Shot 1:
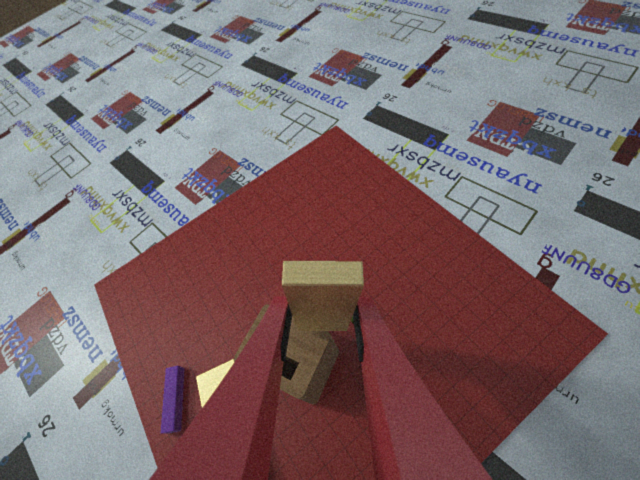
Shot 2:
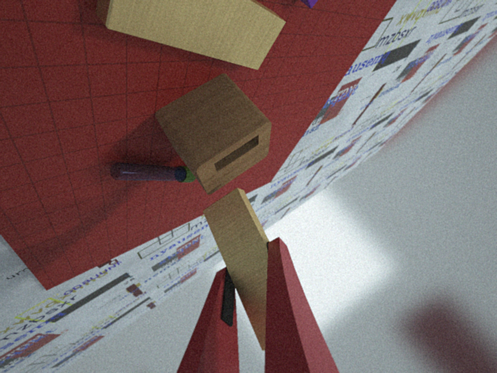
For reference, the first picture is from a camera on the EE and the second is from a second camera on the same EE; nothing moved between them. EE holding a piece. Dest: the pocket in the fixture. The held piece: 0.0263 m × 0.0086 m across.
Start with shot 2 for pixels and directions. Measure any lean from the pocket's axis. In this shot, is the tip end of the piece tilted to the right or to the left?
It's tilted to the right.
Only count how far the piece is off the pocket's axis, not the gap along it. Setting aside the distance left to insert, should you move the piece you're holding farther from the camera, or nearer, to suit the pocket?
Nearer
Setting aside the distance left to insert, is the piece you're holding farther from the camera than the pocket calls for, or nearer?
Farther
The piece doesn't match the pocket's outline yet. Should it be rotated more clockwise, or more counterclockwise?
It should be rotated more clockwise.
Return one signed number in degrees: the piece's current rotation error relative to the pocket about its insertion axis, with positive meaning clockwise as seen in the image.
-25.5
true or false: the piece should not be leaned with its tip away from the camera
true
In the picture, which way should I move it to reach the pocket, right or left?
right
